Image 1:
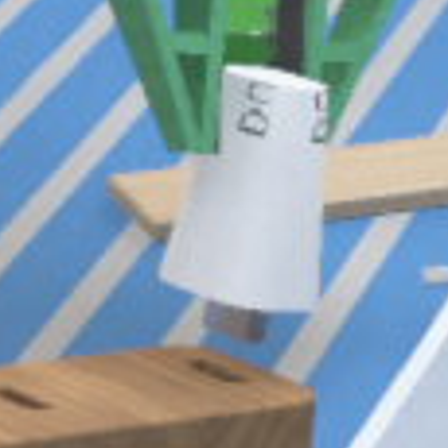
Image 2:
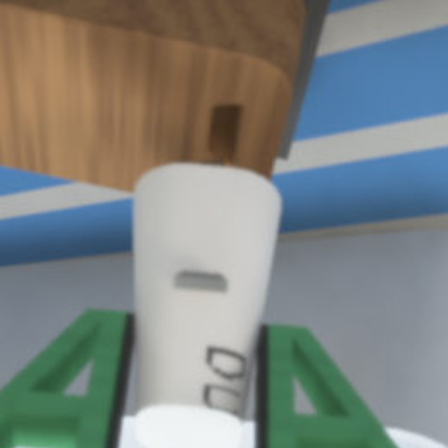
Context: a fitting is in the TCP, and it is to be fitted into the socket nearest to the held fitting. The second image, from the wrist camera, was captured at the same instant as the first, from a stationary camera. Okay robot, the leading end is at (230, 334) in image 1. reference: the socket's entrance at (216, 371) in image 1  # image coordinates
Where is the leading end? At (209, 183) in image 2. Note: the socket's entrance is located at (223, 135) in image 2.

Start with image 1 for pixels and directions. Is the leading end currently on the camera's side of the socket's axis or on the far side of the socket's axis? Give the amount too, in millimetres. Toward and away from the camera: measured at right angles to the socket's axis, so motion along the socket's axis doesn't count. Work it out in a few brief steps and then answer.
Image 1: leading end at (230, 334), socket at (216, 371)
Image 2: leading end at (209, 183), socket at (223, 135)
Let g be the gap along the axis, d the offset away from image 1's camera, and s the offset to the right in image 1
s ≈ 1.4 mm
In image 1 it looks 5.0 mm out along the axis: 0.96 g + 0.27 d = 5.0
In image 2 it looks 6.2 mm out along the axis: 0.73 g - 0.54 d + 0.43 s = 6.2
Solving: g = 5.9 mm, d = -2.4 mm
=> Camera's side, 2.4 mm
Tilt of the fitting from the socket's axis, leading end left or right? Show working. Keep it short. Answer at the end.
Leading end at (230, 334)
30 mm back along its center line: (270, 110)
If it were straight, that would be at (250, 110)
The difference has a component of 19.7 px right
At about 7.75 px/mm, that's 19.7 / 7.75 = 2.5 mm
Its rear end leans asin(2.5 / 30) = 5° that way, so its leading end points left
=> Left
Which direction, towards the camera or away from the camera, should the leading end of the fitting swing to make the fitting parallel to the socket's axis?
Away
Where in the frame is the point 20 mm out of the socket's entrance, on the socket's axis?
(229, 225)
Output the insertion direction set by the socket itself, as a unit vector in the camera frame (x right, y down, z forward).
[-0.11, 0.91, 0.39]
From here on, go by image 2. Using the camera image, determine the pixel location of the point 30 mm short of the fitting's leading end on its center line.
(191, 396)
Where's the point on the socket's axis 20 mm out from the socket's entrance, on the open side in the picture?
(194, 261)
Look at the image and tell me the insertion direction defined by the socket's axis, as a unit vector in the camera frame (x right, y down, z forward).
[0.17, -0.86, 0.48]
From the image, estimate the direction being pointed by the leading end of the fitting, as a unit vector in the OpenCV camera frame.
[0.06, -0.88, 0.47]
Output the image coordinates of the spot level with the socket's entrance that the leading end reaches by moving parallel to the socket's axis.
(216, 149)
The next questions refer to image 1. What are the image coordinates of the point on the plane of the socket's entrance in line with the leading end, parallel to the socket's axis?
(226, 377)
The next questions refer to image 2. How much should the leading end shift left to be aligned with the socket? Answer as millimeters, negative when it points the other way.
-0.4
